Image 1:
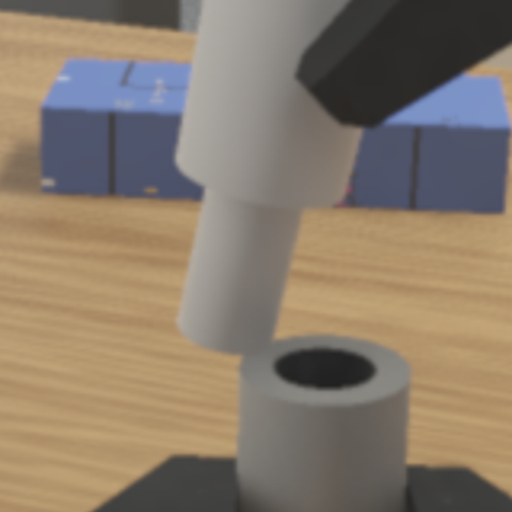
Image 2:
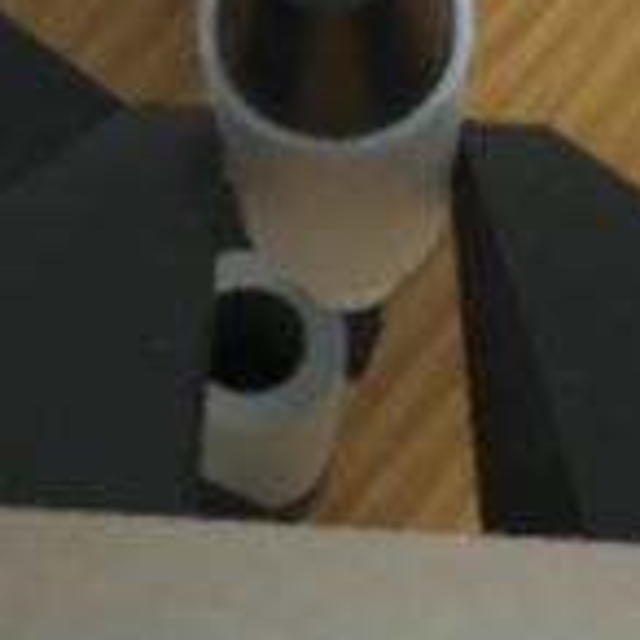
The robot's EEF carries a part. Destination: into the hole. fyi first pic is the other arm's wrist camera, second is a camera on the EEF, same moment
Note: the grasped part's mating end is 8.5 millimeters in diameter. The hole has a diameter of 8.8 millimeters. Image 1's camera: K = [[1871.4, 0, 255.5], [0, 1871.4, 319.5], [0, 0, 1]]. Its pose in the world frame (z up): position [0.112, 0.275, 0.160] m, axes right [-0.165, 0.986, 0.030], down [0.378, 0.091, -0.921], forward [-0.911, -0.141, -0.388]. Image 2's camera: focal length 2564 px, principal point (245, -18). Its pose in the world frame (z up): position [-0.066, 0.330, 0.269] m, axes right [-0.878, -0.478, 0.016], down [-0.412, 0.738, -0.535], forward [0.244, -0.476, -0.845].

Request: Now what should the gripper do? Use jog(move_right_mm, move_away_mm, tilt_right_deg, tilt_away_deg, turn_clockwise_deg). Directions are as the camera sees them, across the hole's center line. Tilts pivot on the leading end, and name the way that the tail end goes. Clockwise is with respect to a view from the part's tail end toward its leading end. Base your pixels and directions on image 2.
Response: jog(-6.7, -7.1, 3, 11, 0)
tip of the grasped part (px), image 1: (224, 334)
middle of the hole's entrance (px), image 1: (324, 368)
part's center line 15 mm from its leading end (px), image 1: (261, 173)
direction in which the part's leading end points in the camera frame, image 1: [-0.21, 0.90, 0.39]
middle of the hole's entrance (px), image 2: (248, 339)
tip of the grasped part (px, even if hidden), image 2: (346, 256)
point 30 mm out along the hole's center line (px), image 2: (260, 138)
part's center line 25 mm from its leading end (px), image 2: (341, 147)
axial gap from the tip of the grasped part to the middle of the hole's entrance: 0.9 mm
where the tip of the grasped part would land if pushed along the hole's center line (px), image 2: (346, 262)
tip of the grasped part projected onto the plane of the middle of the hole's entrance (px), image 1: (224, 344)
